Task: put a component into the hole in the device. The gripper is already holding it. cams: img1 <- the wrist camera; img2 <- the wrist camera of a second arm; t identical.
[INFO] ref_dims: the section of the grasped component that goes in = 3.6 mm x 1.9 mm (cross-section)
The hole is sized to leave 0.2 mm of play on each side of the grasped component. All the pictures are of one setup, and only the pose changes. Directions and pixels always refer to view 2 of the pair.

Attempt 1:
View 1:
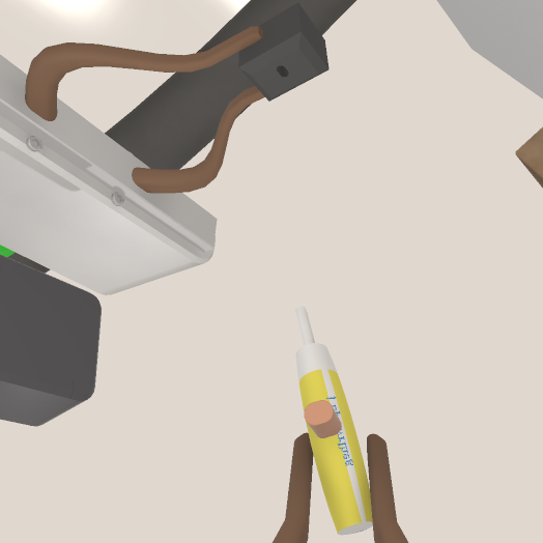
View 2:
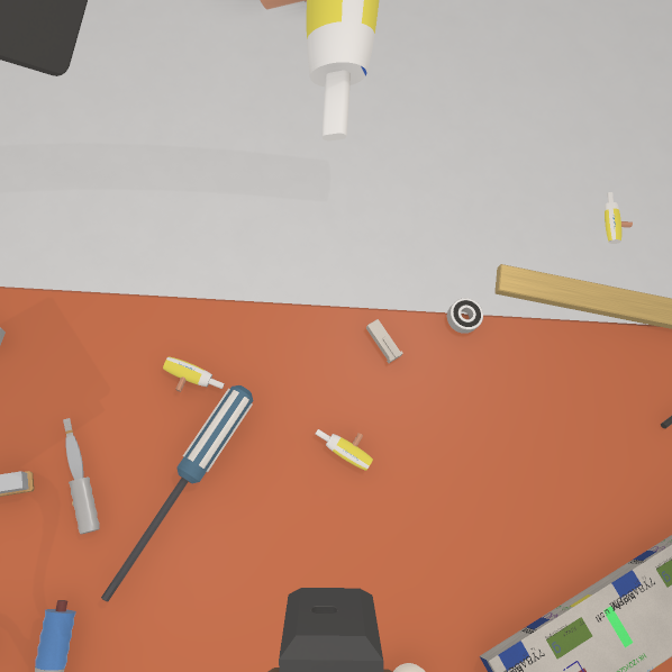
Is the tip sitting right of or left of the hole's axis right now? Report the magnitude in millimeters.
2.2 mm right
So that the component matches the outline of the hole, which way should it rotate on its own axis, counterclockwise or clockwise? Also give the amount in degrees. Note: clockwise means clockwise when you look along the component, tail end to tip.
20 deg counterclockwise
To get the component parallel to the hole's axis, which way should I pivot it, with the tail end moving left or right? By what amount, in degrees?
4 deg left
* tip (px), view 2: (334, 137)
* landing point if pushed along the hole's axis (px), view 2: (338, 609)

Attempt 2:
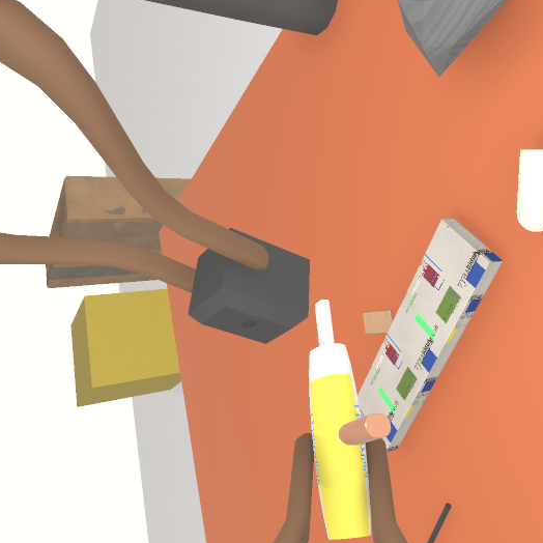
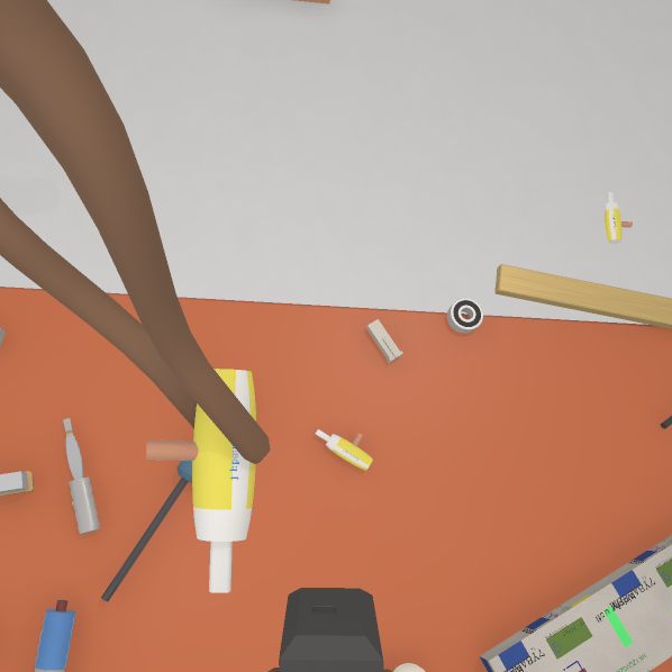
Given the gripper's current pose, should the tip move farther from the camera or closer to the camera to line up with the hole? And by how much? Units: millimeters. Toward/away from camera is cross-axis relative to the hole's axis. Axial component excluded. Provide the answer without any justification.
7.0 mm closer
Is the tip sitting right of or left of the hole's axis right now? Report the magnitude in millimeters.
16.6 mm left
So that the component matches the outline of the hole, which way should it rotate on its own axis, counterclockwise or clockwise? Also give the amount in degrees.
11 deg clockwise
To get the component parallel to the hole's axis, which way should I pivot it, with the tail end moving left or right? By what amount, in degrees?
3 deg left
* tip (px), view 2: (219, 591)
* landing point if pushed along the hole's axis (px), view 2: (219, 593)
